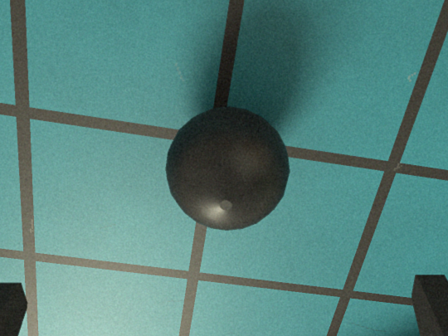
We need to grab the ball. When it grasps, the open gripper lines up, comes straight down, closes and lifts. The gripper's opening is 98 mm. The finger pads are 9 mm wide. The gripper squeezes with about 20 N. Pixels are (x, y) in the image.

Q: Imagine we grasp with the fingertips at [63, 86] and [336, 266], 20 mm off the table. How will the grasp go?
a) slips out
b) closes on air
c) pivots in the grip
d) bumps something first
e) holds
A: e
